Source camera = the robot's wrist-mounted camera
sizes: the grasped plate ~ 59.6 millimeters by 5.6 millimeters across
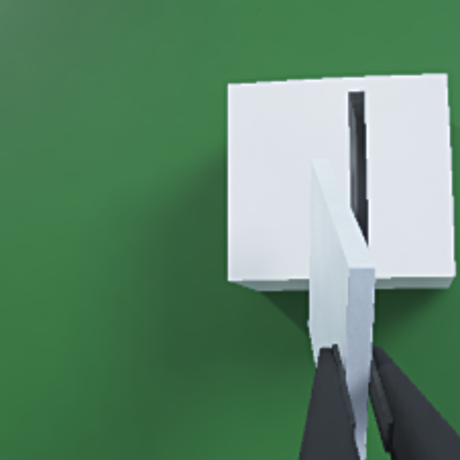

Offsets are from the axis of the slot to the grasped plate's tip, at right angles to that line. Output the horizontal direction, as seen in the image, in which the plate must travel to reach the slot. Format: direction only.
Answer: right
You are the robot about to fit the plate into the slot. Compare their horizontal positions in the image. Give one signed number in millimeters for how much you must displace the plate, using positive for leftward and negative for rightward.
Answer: -12 mm
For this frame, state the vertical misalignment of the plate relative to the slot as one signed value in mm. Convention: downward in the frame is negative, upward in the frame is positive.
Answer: -30 mm
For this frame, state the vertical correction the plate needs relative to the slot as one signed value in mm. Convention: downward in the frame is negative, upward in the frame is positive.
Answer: +30 mm
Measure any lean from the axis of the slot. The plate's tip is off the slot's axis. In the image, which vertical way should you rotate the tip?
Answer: Down
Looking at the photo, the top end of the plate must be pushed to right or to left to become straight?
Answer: left
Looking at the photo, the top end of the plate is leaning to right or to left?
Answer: right
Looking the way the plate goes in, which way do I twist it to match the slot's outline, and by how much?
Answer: Counterclockwise, 2°
